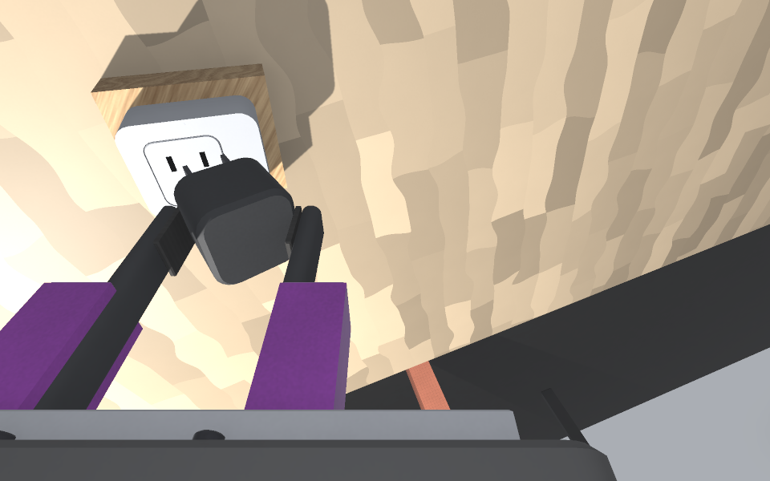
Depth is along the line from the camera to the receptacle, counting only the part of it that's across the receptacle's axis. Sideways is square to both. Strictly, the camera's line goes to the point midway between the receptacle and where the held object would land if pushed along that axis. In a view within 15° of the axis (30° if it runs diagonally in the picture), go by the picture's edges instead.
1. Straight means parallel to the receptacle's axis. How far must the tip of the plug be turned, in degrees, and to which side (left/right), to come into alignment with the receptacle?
18 degrees, right

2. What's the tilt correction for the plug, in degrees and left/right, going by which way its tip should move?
18° right

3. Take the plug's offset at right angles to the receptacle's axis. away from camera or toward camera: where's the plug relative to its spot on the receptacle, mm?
toward camera, 14.4 mm

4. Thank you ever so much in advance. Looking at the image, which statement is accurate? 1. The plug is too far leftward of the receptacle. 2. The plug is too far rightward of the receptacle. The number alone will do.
2
